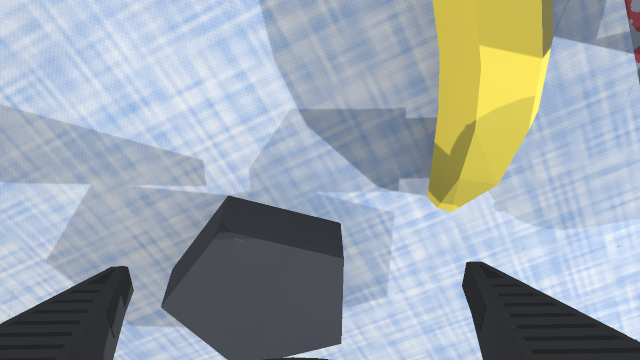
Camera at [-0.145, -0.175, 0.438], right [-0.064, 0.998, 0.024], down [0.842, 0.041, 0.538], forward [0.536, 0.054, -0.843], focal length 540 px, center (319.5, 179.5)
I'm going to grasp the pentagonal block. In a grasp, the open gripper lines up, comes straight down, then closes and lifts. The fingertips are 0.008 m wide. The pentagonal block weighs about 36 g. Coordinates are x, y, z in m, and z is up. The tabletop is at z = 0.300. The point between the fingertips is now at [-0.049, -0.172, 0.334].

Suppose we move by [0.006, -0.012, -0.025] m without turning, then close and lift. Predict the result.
It's held firmly, and lifts cleanly.

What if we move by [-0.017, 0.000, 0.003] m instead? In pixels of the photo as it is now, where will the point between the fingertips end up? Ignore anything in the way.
[301, 230]

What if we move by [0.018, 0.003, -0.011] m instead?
[305, 297]
